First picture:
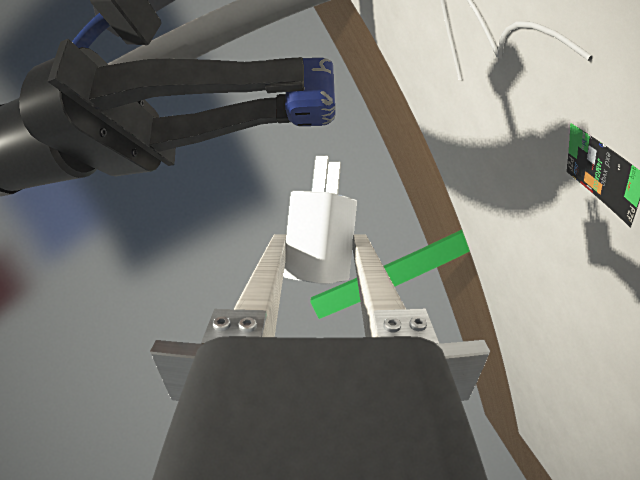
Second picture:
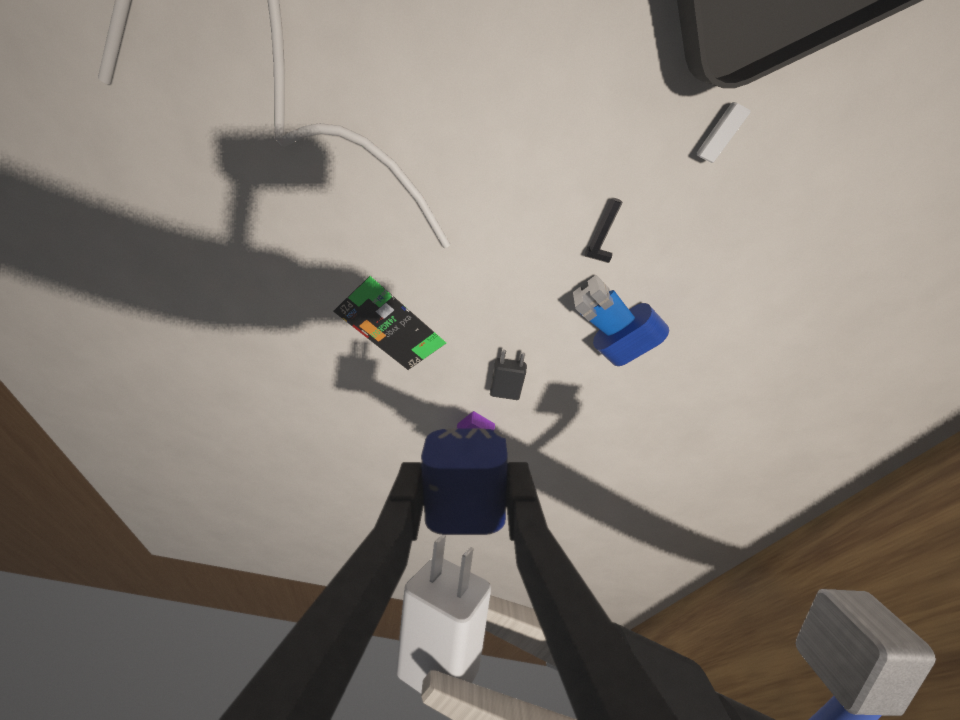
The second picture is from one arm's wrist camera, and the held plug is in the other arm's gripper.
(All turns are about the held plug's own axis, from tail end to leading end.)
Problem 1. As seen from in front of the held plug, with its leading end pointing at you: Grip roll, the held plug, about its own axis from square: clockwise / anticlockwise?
clockwise
